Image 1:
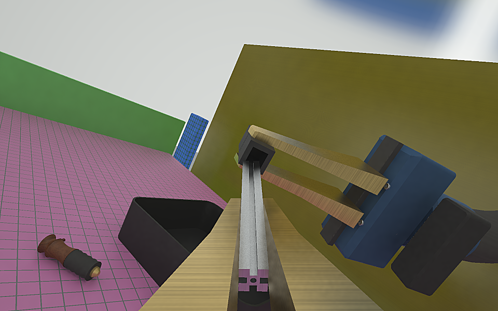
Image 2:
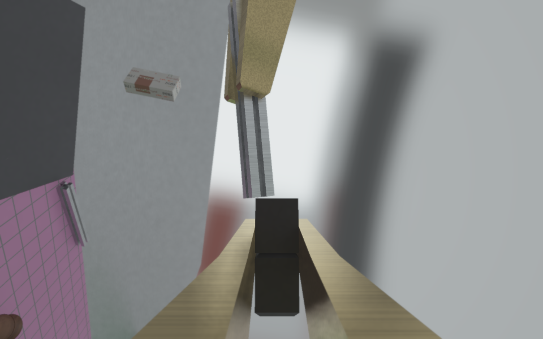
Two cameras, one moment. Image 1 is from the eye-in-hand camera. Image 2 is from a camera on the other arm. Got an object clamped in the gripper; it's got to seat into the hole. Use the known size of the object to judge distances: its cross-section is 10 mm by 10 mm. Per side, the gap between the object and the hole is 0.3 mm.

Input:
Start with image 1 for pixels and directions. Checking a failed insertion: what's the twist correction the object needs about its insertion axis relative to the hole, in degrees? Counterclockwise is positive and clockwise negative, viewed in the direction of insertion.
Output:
-26°
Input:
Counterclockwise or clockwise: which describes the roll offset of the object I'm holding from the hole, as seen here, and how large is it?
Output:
Counterclockwise, 26°.
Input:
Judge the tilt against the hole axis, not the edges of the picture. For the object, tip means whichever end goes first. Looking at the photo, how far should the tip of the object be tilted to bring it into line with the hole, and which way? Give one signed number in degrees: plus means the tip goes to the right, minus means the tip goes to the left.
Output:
-2°
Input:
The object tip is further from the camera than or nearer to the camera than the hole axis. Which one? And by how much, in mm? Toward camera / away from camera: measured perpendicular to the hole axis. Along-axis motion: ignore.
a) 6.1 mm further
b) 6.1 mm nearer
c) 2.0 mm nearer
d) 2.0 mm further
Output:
a
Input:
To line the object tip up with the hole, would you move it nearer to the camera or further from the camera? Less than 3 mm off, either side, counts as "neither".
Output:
Nearer
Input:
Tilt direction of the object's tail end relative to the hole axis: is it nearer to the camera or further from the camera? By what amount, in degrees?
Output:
Further, 5 deg
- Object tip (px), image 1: x=250, y=168
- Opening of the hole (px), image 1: x=256, y=157
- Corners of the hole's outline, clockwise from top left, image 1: x=253, y=146, x=268, y=154, x=260, y=168, x=245, y=161
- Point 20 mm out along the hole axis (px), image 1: x=258, y=169
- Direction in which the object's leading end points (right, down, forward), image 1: [0.00, -0.40, 0.92]
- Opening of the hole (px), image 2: x=276, y=198
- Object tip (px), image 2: x=258, y=197
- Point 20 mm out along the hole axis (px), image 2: x=276, y=151
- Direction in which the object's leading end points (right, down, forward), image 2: [0.09, 0.99, -0.09]
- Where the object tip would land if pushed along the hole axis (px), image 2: x=258, y=198
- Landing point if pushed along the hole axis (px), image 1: x=250, y=167
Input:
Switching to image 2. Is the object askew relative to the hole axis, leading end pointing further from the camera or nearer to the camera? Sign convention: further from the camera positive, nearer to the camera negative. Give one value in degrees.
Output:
1
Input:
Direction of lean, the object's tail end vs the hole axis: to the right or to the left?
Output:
Left
